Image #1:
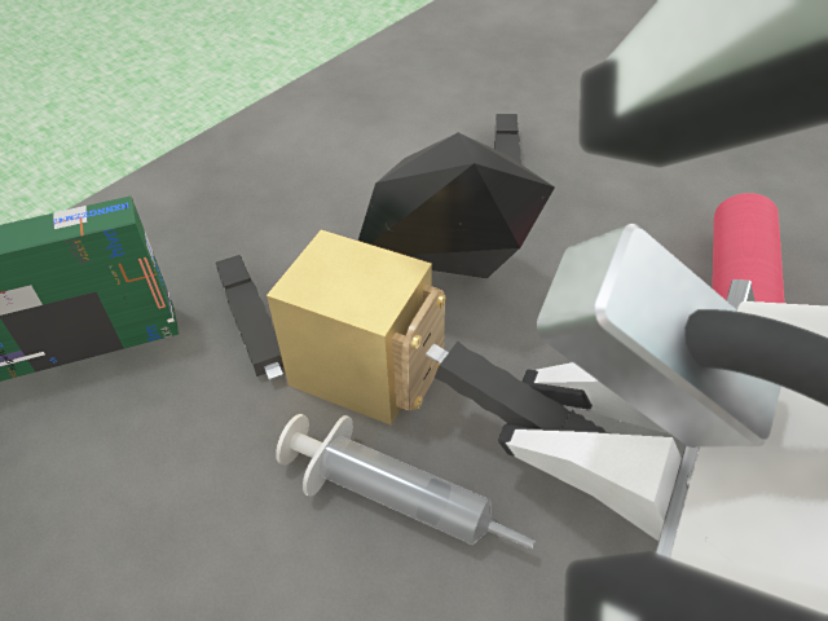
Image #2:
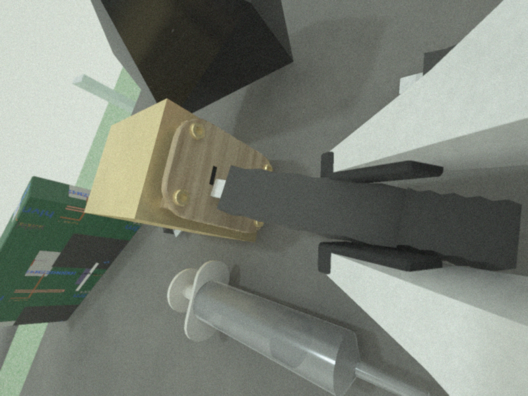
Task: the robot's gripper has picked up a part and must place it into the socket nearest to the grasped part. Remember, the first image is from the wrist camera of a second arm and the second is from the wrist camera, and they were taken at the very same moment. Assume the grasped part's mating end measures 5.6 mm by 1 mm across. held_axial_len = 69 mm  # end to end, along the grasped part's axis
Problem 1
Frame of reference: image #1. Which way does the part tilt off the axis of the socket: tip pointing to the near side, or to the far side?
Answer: Near side
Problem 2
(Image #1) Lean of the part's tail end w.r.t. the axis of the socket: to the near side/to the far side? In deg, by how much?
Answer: 7 deg to the far side
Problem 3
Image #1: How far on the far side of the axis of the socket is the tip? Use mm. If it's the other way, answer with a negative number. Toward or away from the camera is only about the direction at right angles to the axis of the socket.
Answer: -3.5
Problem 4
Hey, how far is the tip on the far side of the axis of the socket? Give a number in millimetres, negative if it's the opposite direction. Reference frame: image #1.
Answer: -3.5
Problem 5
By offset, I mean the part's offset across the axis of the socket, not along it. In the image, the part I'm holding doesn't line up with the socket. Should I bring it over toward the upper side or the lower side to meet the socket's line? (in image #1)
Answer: upper
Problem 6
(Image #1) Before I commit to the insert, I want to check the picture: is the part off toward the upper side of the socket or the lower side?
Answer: It's off toward the lower side in the picture.
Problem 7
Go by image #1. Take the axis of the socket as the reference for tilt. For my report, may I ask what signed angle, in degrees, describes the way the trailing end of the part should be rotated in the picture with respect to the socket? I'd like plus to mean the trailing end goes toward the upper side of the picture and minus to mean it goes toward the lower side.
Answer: +13°
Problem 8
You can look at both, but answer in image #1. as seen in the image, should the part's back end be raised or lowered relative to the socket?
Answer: it should be raised.
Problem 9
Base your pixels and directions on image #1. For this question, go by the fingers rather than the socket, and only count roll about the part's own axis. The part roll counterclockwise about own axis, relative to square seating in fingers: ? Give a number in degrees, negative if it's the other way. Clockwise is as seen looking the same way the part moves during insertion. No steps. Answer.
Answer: -14
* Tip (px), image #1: (429, 349)
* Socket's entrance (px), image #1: (426, 339)
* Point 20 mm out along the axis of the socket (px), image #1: (479, 357)
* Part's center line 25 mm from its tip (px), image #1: (490, 386)
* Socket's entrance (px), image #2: (213, 175)
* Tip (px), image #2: (214, 187)
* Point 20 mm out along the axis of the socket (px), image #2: (259, 171)
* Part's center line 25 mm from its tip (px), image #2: (286, 200)
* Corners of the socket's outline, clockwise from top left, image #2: (213, 165), (217, 167), (213, 185), (209, 184)
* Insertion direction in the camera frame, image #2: [-0.76, 0.00, 0.65]
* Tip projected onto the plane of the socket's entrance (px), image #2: (207, 188)
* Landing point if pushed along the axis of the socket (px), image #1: (421, 346)
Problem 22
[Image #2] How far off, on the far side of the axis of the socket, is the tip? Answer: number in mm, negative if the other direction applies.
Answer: -2.5
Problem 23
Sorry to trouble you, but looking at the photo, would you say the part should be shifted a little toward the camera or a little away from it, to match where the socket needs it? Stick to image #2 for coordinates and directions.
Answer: away
